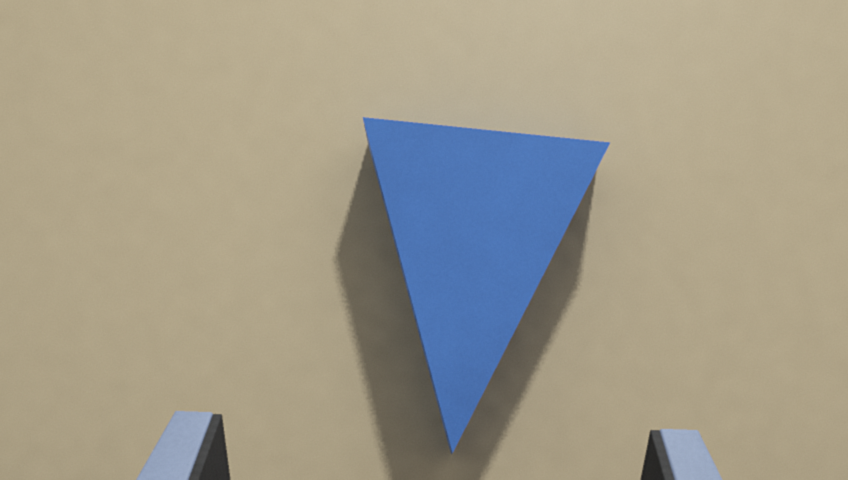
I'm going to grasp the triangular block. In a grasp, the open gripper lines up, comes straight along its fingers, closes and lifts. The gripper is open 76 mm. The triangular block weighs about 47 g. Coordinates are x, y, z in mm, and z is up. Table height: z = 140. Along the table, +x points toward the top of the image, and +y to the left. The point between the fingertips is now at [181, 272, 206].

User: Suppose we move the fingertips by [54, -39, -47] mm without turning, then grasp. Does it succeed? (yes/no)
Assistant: no

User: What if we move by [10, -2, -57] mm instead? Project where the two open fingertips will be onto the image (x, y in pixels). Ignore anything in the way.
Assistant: [292, 425] and [591, 436]

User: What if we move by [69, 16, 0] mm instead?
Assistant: [172, 115] and [538, 126]
